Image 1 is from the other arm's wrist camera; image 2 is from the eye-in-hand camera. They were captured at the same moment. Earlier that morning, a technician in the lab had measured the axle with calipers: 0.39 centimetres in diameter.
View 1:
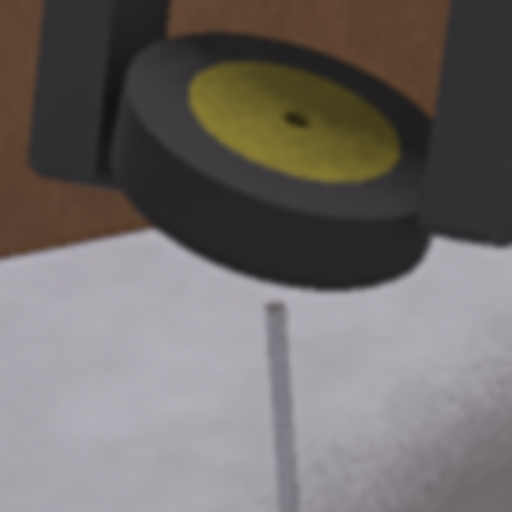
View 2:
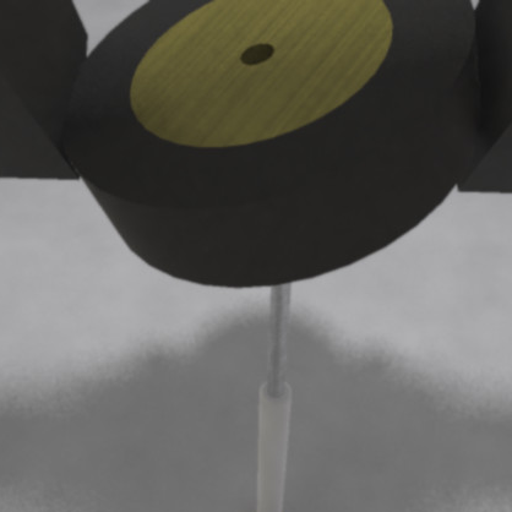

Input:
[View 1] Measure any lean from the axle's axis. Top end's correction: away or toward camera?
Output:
away

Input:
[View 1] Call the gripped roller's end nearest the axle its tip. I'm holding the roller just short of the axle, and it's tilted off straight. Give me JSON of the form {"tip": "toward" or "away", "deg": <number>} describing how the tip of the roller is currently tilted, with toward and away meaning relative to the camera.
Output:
{"tip": "away", "deg": 6}

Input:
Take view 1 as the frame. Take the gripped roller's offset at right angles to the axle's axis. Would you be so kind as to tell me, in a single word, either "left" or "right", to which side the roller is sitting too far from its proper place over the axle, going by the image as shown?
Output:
right

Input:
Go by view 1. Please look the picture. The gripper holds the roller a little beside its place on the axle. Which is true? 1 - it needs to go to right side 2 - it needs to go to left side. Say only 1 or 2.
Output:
2

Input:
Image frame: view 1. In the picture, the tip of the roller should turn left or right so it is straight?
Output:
right

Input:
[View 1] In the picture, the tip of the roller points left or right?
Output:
left

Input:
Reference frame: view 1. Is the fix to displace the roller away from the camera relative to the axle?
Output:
No

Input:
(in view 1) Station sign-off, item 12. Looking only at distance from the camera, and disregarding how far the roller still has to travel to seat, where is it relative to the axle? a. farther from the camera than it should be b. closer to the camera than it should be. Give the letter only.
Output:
a
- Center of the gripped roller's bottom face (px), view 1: [274, 195]
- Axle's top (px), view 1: [275, 306]
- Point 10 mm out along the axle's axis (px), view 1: [271, 256]
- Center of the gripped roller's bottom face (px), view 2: [287, 142]
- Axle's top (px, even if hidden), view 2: [283, 228]
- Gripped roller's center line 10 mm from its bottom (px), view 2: [268, 85]
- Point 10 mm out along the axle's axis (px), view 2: [286, 183]
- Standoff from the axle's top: 20 mm
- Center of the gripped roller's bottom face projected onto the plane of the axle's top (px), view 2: [282, 239]
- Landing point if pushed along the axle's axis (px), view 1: [281, 299]

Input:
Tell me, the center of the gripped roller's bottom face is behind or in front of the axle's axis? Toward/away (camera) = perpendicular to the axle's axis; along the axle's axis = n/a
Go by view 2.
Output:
In front

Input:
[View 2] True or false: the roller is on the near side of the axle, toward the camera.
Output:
True
